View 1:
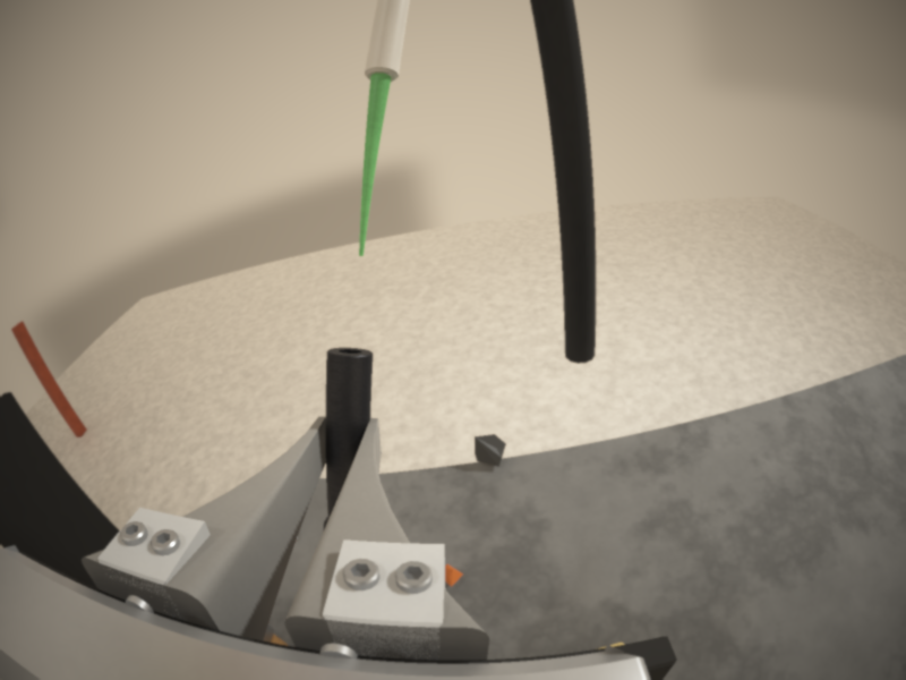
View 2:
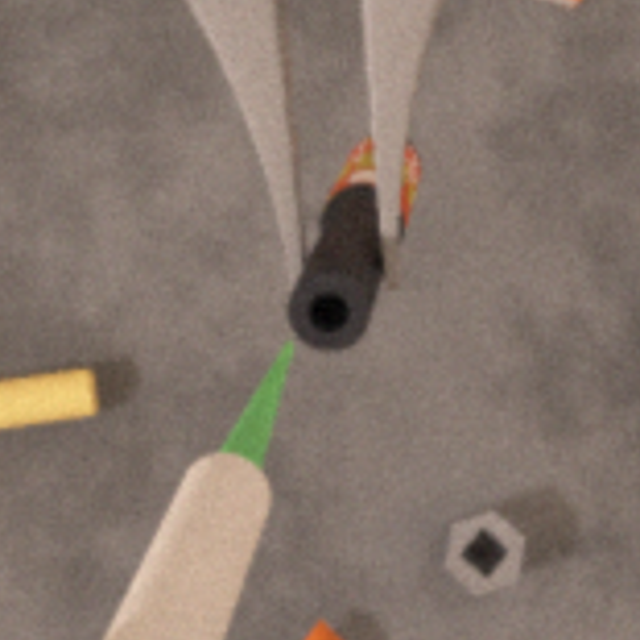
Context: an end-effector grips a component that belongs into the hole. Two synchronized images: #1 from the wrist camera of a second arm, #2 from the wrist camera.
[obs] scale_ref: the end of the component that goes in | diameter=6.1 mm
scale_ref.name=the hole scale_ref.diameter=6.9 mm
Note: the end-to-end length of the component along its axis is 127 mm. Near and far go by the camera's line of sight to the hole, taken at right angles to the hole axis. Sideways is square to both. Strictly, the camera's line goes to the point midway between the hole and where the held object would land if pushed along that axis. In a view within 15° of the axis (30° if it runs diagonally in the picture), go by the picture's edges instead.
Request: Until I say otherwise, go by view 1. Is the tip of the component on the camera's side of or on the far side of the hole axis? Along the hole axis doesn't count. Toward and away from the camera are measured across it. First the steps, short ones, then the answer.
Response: View 1: leading end at [361, 256], hole at [350, 351]
View 2: leading end at [289, 345], hole at [328, 312]
Let g be the gap along the axis, d the offset away from view 1's camera, and s the offset to the right in view 1
s ≈ 1.5 mm
In view 1 it looks 26.4 mm out along the axis: 0.98 g + 0.18 d = 26.4
In view 2 it looks 6.5 mm out along the axis: 0.3 g + 0.74 d + 0.6 s = 6.5
Solving: g = 27.6 mm, d = -3.6 mm
Final answer: camera's side
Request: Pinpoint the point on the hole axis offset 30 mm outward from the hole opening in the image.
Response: [356, 247]
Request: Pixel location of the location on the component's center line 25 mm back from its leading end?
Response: [369, 168]
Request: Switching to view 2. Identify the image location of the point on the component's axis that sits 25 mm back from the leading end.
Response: [264, 403]
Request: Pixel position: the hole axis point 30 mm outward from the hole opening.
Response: [305, 371]
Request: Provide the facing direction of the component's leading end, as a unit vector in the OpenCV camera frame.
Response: [0.04, -0.31, 0.95]
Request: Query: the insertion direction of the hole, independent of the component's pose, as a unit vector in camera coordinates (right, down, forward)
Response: [0.04, -0.31, 0.95]
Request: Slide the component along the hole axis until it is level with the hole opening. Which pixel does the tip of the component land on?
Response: [312, 294]
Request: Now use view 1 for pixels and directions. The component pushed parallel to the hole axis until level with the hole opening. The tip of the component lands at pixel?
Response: [355, 353]
